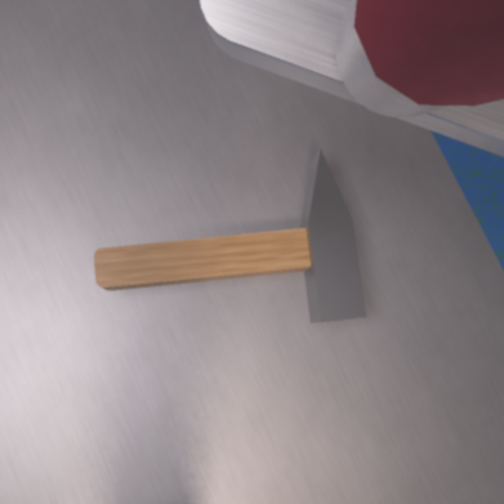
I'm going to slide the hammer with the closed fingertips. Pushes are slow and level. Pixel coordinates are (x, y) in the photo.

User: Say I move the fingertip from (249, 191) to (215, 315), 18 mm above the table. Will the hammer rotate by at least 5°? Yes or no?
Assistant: Yes
